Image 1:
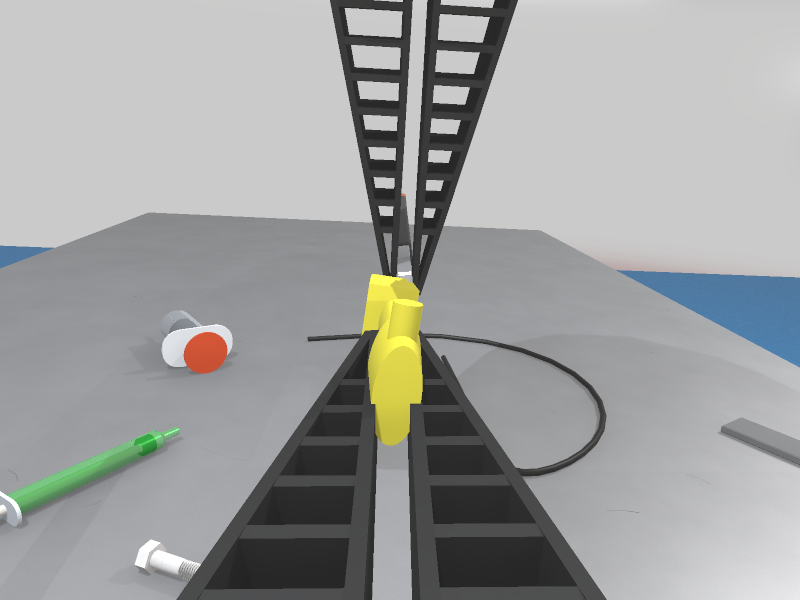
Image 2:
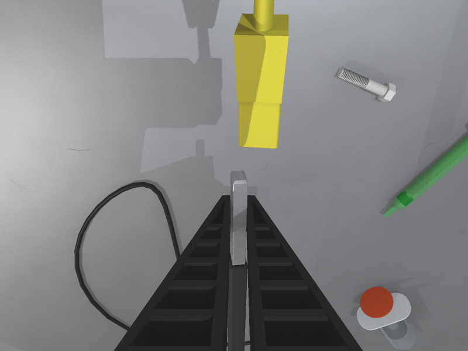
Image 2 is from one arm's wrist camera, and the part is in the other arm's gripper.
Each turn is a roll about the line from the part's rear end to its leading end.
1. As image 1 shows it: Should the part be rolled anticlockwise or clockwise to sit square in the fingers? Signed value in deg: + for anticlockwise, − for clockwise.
9
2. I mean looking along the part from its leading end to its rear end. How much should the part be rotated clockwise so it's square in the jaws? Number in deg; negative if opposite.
9
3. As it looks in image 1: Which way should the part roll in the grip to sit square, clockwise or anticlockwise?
Anticlockwise
